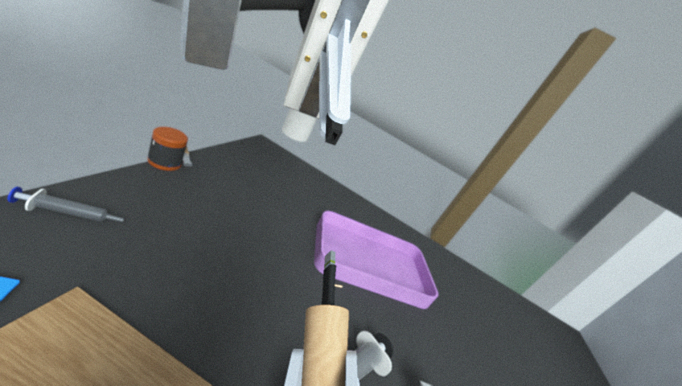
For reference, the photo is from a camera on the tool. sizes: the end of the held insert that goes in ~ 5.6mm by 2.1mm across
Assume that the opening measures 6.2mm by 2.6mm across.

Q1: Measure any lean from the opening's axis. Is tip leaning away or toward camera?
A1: toward
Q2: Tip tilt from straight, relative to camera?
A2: 5° toward the camera.
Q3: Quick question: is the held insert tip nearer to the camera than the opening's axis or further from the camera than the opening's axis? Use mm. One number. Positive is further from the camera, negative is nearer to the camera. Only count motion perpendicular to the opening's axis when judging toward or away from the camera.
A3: 1.4
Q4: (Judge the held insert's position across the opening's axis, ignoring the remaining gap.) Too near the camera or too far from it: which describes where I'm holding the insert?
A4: Too far from it.
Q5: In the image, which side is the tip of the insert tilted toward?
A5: Right
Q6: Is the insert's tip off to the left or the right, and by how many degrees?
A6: The right, 2°
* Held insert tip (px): (330, 253)
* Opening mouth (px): (333, 137)
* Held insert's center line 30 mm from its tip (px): (325, 343)
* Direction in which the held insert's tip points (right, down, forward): [0.03, -0.80, 0.60]
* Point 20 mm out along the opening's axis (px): (333, 163)
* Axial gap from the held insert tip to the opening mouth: 67.3 mm
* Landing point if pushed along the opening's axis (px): (332, 139)
